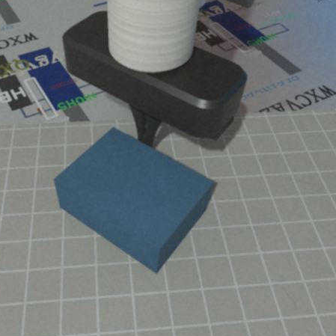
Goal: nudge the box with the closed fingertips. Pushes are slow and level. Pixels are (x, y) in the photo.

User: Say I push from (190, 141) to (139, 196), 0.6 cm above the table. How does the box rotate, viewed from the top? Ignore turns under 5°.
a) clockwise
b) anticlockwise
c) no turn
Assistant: c
